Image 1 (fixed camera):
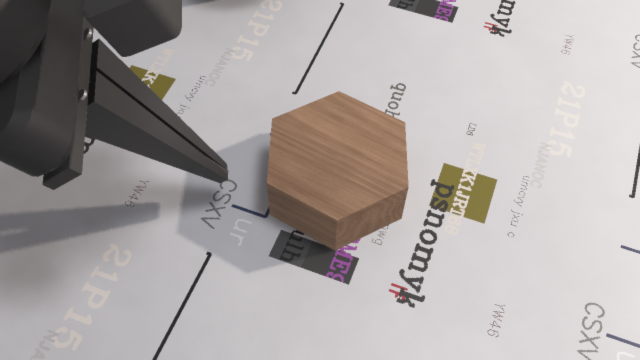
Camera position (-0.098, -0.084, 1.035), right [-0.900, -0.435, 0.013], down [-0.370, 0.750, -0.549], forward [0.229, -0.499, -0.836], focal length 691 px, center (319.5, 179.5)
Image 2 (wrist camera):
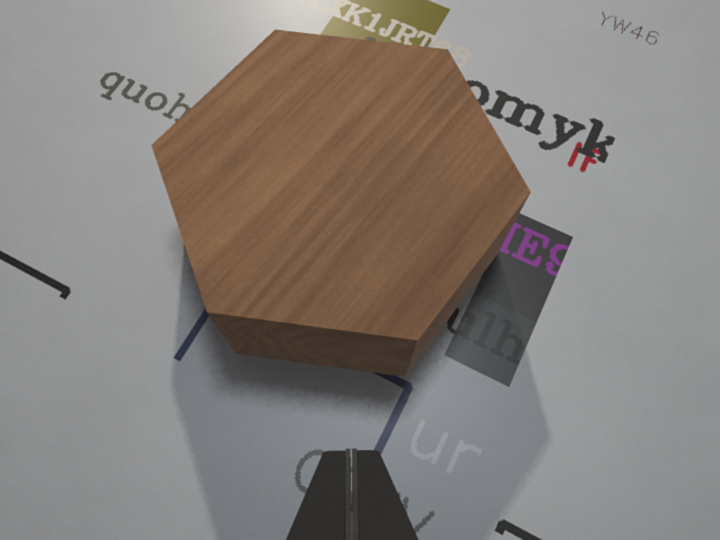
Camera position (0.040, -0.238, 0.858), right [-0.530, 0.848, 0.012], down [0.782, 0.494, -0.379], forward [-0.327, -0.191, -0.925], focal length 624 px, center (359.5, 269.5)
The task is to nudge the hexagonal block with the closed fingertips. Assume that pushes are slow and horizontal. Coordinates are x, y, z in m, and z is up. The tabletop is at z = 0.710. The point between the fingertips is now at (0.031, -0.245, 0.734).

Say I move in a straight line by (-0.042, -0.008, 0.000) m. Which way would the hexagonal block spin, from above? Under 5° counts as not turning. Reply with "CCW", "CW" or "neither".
CCW

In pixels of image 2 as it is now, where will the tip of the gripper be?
(424, 266)

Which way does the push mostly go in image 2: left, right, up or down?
up

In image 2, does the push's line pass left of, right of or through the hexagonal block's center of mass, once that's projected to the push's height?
Right of it
